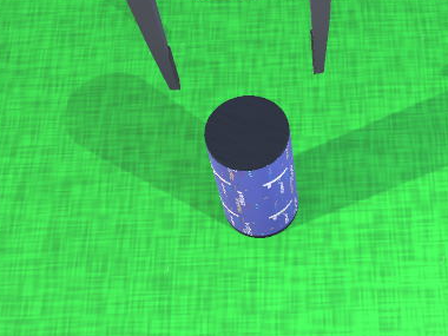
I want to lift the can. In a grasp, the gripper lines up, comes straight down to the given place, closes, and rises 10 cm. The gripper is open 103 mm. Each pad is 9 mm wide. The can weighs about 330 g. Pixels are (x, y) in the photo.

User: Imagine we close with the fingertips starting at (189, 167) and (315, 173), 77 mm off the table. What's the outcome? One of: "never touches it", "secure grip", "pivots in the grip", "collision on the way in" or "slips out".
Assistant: secure grip
